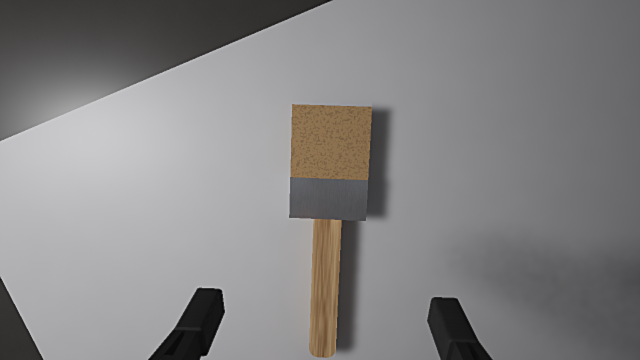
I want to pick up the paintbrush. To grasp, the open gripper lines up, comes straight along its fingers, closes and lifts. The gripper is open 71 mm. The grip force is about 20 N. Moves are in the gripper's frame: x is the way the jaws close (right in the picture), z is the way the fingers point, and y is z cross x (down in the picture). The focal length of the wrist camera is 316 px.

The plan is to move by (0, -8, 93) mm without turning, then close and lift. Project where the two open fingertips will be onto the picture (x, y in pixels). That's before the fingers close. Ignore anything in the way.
(271, 179) and (387, 183)

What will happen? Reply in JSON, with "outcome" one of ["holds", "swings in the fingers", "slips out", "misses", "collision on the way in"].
{"outcome": "misses"}
